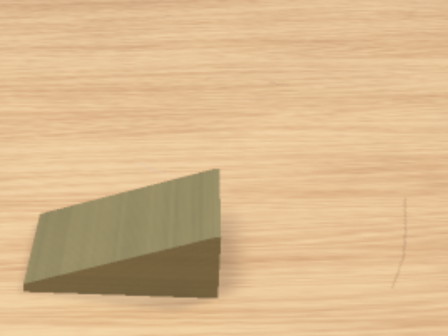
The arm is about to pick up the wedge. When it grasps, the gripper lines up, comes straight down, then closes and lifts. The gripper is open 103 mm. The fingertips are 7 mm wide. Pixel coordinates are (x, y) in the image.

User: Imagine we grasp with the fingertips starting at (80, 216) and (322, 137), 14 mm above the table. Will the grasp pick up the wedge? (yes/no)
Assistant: no
